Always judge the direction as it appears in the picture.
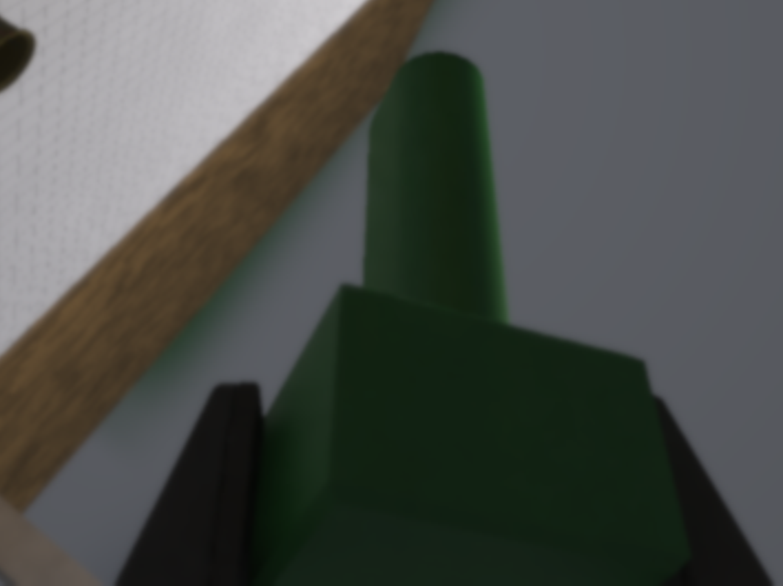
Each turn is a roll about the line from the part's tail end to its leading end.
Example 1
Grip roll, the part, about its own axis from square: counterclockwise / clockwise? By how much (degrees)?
19 deg clockwise
